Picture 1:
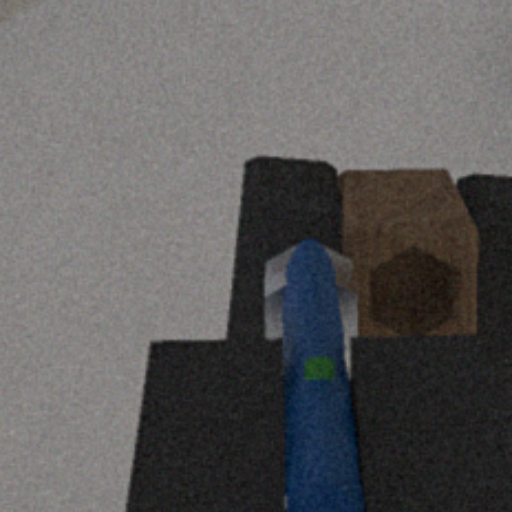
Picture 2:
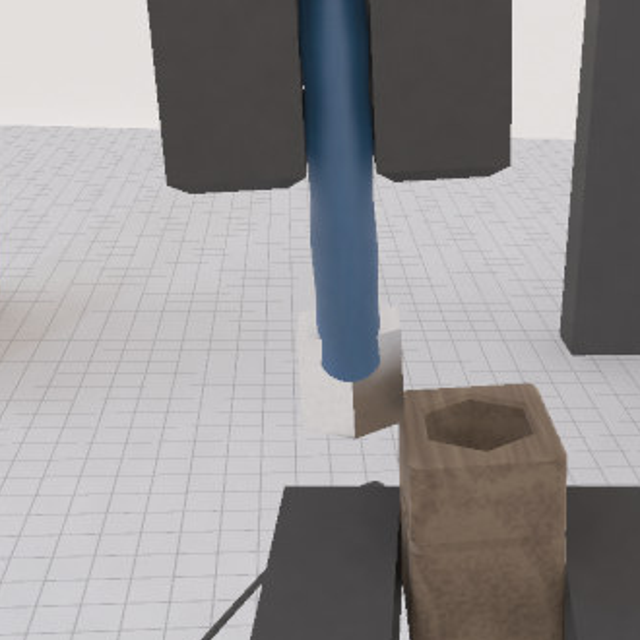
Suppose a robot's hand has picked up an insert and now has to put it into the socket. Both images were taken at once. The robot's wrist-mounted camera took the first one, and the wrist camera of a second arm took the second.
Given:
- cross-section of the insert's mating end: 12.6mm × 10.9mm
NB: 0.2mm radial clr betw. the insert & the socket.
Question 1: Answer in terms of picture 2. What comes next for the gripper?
Move the insert 13.6 mm right and 1.2 mm closer to the camera. Then guide it straight in.
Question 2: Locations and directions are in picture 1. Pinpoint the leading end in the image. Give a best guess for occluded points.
[308, 283]
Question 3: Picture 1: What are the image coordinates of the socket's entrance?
[413, 295]
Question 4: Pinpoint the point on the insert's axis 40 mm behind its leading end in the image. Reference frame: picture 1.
[319, 453]
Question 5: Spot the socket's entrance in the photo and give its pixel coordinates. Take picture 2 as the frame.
[477, 420]
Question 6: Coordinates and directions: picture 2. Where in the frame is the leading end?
[353, 413]
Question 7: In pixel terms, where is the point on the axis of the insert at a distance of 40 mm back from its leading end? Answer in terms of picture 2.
[334, 51]
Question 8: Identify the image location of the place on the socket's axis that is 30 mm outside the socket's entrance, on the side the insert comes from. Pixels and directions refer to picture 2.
[476, 152]
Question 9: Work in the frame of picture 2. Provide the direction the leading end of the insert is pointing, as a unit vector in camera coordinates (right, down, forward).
[0.03, 0.98, 0.20]
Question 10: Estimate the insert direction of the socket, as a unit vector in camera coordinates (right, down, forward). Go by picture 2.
[0.01, 0.98, 0.20]
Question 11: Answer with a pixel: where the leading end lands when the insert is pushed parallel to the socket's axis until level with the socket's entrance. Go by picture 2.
[353, 418]
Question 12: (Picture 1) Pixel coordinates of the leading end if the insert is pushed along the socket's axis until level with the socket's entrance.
[308, 281]
